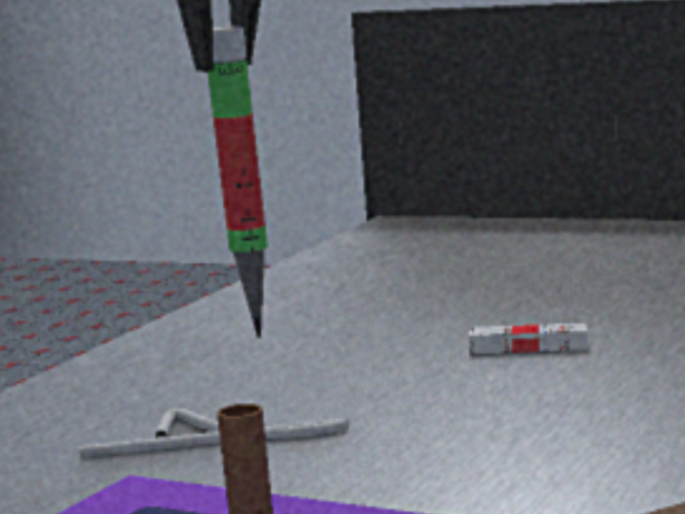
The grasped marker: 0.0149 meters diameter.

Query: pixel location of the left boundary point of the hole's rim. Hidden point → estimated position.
(220, 412)
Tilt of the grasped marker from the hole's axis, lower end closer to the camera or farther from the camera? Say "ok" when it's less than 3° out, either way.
ok
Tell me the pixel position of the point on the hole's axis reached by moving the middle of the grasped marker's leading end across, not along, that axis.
(231, 335)
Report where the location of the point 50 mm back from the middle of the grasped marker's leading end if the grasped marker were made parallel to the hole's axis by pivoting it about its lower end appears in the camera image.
(246, 209)
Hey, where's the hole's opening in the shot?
(239, 410)
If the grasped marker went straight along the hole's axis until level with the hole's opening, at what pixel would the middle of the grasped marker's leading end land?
(266, 412)
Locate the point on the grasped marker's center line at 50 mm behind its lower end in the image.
(244, 209)
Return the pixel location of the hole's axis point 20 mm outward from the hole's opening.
(234, 362)
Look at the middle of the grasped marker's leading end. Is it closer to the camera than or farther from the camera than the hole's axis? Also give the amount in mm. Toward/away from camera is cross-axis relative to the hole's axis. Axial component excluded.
Hard to tell from this view: probably between 16.0 mm closer and 1.0 mm closer. I'd look again from closer, or from another side.
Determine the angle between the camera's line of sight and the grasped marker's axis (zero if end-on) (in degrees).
74.8°
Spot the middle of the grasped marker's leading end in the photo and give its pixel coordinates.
(259, 337)
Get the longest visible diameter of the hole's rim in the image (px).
39 px
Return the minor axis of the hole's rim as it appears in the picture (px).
11 px
